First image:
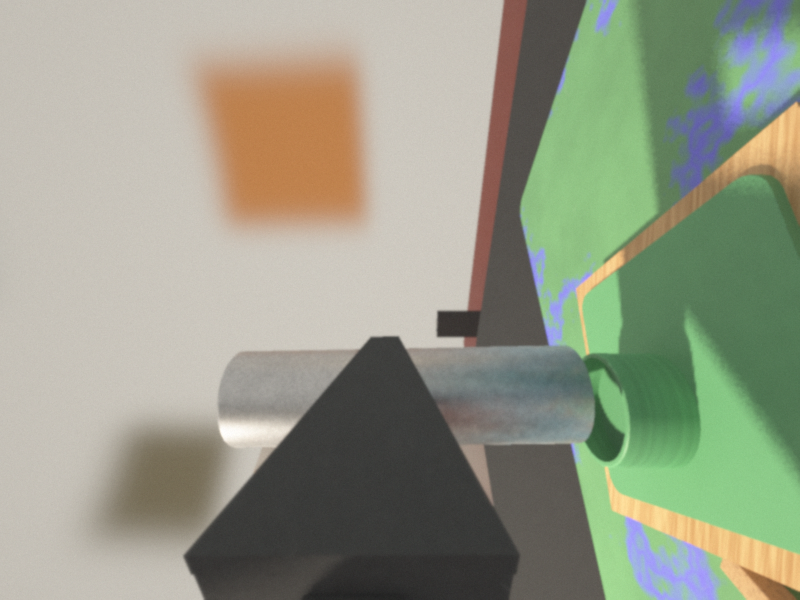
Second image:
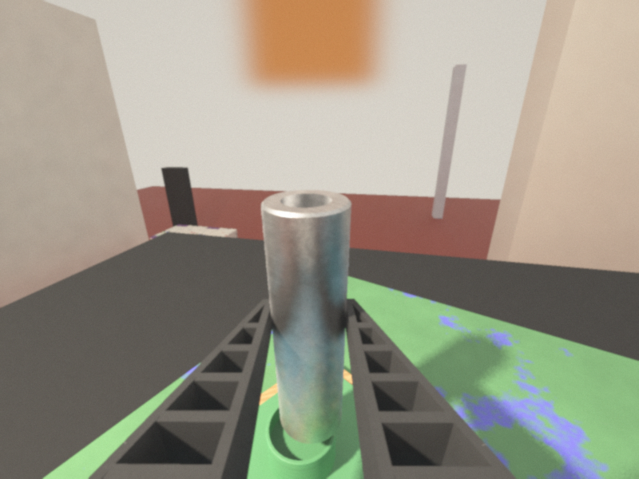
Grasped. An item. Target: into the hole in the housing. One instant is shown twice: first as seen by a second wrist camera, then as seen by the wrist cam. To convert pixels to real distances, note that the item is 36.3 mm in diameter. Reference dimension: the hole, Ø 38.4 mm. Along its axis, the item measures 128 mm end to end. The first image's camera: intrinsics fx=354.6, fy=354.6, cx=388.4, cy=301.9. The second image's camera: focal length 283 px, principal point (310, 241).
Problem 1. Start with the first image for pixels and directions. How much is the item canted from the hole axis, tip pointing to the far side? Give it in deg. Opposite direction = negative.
2
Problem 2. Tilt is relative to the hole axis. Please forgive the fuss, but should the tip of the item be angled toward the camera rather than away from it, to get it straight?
Yes
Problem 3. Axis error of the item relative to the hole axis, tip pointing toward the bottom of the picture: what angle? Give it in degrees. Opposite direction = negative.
-2
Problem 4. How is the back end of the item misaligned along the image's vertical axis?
Tilted down
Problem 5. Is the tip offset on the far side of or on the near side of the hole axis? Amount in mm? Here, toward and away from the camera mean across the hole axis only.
Near side, 3.0 mm
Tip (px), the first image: (568, 392)
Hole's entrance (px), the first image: (595, 407)
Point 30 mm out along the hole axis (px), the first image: (516, 406)
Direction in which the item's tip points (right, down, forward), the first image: [1.00, -0.02, -0.03]
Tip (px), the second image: (310, 411)
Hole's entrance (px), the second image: (300, 425)
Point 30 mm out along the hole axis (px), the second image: (299, 388)
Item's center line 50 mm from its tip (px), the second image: (309, 347)
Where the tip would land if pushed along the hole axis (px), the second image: (311, 424)
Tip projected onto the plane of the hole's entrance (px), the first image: (597, 393)
